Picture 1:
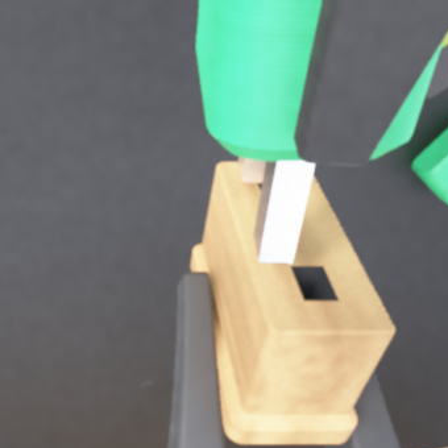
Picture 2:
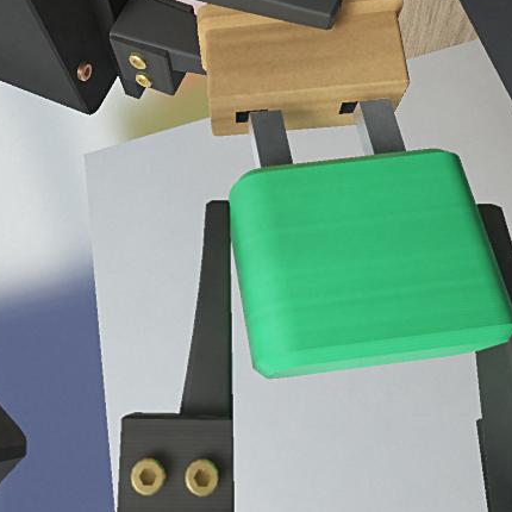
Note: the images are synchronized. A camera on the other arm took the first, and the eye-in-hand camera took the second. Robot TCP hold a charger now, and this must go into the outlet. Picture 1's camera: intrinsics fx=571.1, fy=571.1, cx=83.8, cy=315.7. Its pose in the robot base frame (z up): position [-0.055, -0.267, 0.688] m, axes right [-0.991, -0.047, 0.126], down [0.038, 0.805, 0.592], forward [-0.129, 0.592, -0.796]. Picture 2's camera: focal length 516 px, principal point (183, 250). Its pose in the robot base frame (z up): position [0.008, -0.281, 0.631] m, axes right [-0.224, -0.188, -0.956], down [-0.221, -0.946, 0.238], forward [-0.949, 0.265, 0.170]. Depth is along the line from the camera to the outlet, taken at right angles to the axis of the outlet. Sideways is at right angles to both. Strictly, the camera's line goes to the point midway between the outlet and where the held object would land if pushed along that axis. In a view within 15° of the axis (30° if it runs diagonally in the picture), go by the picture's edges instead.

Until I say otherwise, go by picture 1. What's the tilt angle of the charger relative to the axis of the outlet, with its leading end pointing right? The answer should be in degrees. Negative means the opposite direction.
4
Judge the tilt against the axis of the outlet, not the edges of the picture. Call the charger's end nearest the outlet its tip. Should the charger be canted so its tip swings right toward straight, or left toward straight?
Left
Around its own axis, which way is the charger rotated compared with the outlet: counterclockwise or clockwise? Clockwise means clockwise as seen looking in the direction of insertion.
clockwise
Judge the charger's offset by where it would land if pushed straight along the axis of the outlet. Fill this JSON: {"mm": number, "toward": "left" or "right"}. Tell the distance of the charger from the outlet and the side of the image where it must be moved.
{"mm": 5.1, "toward": "right"}
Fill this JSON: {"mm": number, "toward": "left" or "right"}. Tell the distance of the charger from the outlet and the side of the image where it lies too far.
{"mm": 5.1, "toward": "left"}
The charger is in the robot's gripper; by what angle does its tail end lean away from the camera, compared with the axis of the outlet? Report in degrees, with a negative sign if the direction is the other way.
4
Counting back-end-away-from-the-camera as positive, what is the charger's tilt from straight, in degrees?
4 degrees
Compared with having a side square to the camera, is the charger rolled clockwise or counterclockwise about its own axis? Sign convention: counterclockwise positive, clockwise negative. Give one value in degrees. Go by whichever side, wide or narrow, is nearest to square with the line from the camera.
12
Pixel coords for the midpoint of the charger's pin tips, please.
(260, 209)
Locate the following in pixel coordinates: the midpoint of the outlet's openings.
(292, 232)
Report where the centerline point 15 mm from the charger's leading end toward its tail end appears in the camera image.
(279, 104)
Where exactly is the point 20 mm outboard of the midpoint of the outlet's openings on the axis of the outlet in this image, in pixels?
(335, 97)
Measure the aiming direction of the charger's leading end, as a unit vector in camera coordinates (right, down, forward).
[0.04, 0.77, 0.64]
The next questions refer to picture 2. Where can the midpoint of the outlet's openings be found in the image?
(303, 111)
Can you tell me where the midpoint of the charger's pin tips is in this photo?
(317, 109)
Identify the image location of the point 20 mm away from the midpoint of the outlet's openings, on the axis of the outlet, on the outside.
(313, 198)
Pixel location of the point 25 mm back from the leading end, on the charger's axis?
(345, 221)
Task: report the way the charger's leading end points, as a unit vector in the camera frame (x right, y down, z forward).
[-0.12, -0.93, 0.34]
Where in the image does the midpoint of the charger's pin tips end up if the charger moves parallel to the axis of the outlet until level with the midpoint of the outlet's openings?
(315, 98)
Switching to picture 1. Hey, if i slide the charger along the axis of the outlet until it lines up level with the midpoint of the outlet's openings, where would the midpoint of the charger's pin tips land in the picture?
(257, 224)
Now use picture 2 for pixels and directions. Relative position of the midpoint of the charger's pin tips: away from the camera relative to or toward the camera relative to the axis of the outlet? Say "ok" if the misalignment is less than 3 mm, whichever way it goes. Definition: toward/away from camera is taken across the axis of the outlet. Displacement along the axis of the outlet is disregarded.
toward
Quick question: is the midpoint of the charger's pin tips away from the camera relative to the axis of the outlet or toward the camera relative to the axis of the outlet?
toward
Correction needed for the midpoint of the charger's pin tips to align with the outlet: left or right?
left
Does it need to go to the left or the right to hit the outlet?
left
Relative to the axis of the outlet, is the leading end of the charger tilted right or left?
left
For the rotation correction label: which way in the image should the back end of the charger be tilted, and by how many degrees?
Left, 6°
